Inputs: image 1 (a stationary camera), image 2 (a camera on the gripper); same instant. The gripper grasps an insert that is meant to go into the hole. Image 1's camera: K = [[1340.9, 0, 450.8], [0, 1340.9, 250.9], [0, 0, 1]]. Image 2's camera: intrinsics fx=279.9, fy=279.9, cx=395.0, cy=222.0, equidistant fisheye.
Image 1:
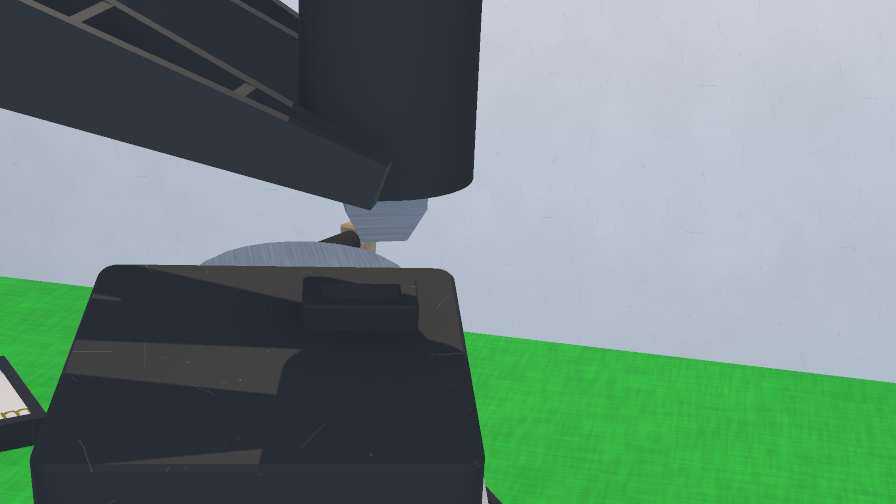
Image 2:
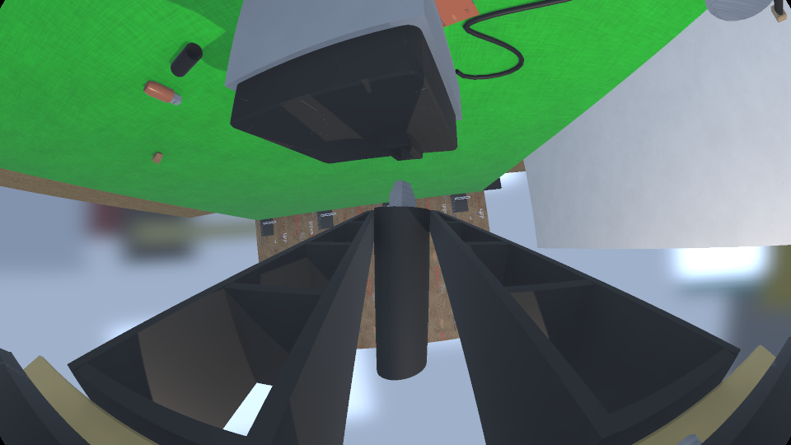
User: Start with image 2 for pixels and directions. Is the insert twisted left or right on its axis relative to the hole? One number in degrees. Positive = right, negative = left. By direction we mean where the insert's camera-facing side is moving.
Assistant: -7
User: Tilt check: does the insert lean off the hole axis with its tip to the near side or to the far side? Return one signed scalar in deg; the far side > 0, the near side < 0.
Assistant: 0
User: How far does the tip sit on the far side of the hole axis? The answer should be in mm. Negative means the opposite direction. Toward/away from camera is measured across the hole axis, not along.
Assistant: 4
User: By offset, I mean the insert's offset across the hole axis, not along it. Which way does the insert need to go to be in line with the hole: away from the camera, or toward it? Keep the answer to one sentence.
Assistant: It needs to go toward the camera.
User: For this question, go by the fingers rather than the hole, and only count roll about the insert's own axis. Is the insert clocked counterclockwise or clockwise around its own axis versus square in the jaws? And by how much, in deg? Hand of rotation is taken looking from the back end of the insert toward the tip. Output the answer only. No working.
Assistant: counterclockwise, 27°
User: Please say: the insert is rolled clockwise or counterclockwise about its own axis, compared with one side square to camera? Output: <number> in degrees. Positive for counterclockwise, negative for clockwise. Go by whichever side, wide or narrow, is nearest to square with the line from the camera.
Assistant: 25
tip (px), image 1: x=383, y=237
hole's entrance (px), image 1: x=360, y=291
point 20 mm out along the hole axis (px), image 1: x=362, y=195
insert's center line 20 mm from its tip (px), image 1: x=386, y=138
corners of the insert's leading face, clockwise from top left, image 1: x=359, y=234, x=404, y=233, x=407, y=240, x=362, y=242
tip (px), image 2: x=402, y=182
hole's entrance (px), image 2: x=402, y=153
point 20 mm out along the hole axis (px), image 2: x=402, y=199
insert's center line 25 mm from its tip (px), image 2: x=403, y=238
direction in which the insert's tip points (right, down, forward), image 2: [0.00, -1.00, 0.04]
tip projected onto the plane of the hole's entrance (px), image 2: x=402, y=156
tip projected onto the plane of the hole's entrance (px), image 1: x=381, y=294
